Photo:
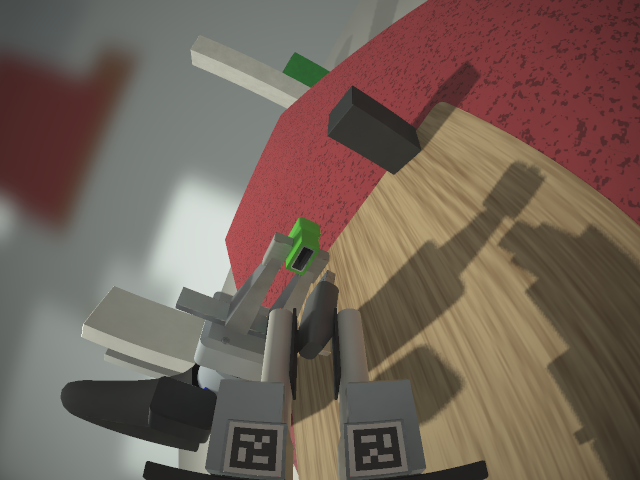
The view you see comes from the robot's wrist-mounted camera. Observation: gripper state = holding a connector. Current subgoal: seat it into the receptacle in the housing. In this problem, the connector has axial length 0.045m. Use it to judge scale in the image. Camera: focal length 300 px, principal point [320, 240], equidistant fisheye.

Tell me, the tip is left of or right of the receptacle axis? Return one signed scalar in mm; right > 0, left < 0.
10.0
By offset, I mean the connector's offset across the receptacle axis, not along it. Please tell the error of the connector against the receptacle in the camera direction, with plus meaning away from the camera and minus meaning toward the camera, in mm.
+11.7 mm
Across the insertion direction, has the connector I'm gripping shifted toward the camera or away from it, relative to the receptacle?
It has shifted away from the camera.
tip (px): [325, 280]
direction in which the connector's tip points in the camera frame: [0.14, -0.48, 0.87]
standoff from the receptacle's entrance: 2.3 mm
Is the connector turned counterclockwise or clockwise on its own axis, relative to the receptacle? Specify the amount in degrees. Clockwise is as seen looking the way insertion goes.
counterclockwise, 0.6 degrees
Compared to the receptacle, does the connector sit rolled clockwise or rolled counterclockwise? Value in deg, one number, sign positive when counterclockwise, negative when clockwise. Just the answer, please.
0.6
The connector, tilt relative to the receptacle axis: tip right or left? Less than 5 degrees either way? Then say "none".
right
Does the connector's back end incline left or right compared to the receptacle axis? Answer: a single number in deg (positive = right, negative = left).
-11.8
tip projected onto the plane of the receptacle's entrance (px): [325, 277]
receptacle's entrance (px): [302, 259]
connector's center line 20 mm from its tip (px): [320, 307]
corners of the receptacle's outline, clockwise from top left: [303, 246], [313, 251], [301, 271], [291, 267]
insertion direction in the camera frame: [-0.07, -0.50, 0.86]
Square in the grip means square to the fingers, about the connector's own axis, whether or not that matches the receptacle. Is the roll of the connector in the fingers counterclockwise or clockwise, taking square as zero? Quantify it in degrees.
clockwise, 28.1 degrees
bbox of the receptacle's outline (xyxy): [291, 246, 313, 271]
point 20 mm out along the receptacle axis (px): [303, 286]
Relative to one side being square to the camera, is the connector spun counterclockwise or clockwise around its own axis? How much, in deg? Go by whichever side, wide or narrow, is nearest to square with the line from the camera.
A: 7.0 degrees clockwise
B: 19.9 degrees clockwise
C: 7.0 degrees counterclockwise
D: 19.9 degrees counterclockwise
B
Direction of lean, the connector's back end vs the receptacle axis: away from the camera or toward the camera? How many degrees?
toward, 2.0 degrees
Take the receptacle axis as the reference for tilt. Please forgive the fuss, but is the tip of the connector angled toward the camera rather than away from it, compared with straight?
No
